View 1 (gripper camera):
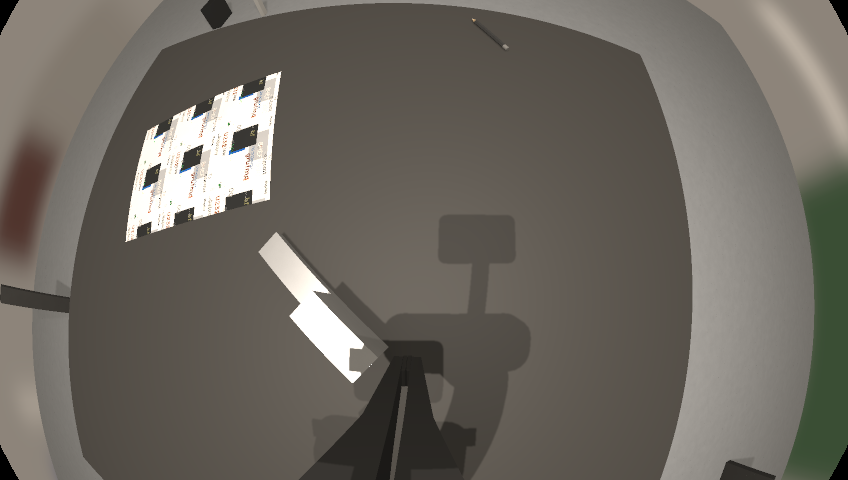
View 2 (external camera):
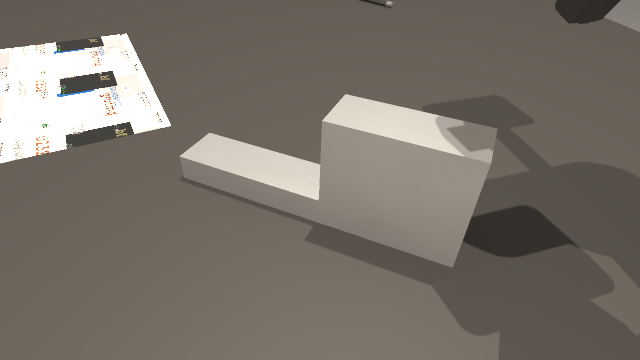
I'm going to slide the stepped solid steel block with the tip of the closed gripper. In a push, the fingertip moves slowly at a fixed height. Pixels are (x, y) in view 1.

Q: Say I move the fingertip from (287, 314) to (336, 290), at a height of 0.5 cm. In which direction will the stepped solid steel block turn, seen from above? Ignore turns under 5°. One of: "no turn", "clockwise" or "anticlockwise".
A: clockwise
